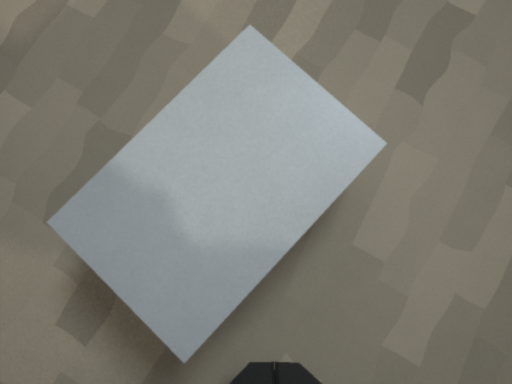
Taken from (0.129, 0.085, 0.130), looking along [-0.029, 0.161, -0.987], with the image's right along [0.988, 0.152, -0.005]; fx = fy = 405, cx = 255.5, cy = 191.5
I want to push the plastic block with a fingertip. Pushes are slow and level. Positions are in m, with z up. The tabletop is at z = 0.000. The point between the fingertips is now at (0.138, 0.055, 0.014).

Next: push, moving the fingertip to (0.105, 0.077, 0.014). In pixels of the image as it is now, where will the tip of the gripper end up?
(167, 274)

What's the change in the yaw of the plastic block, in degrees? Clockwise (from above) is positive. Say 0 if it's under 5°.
27
